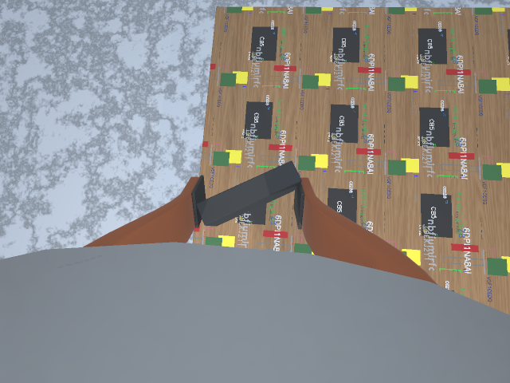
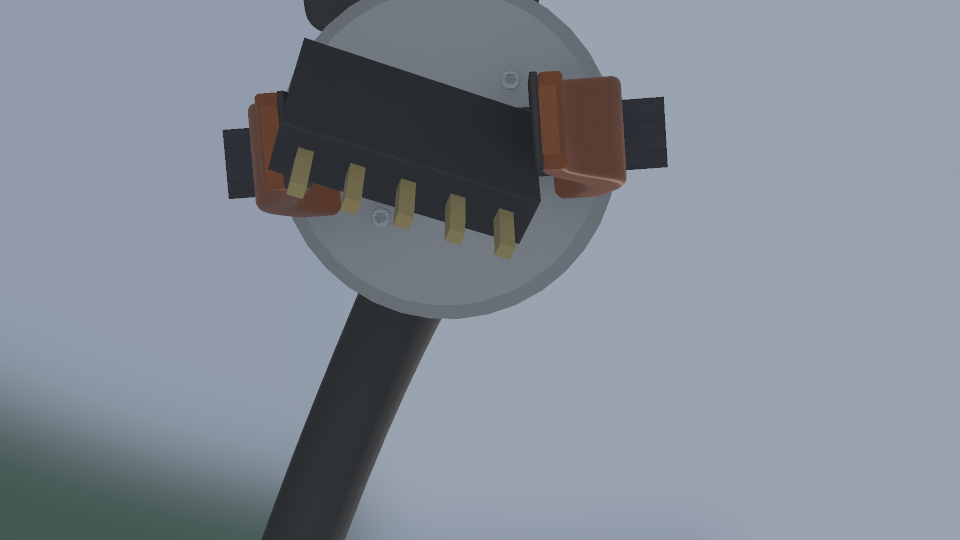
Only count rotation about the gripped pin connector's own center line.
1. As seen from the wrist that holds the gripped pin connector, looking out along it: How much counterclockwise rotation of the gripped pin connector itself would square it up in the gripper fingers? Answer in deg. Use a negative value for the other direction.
-25
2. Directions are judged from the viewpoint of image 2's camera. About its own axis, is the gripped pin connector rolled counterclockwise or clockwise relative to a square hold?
Clockwise
